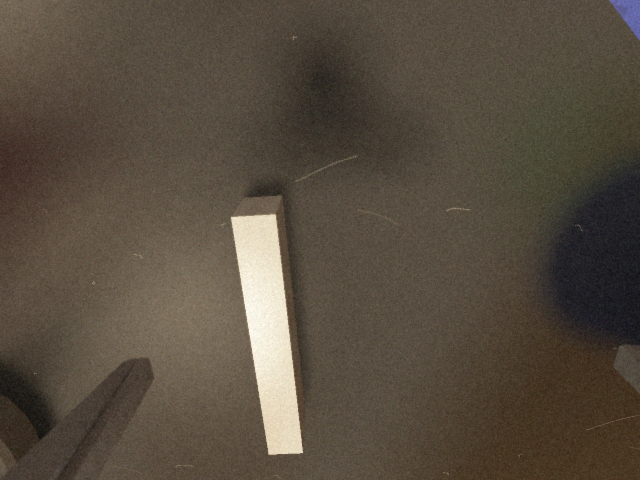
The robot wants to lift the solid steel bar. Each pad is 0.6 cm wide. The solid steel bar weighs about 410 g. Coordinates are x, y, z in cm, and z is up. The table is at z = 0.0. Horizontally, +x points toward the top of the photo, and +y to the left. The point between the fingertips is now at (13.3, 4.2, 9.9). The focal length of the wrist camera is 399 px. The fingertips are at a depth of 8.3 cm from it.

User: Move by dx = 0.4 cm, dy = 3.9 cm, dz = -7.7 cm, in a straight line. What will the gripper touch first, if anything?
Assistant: Nothing

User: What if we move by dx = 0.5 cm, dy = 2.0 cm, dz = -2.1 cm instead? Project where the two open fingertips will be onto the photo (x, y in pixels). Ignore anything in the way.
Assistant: (105, 296) and (484, 285)

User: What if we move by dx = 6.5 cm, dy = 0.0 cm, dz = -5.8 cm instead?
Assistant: (196, 46) and (536, 31)

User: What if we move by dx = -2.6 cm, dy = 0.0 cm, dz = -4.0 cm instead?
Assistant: (213, 349) and (508, 341)

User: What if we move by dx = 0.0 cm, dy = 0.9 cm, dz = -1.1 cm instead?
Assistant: (134, 336) and (545, 325)
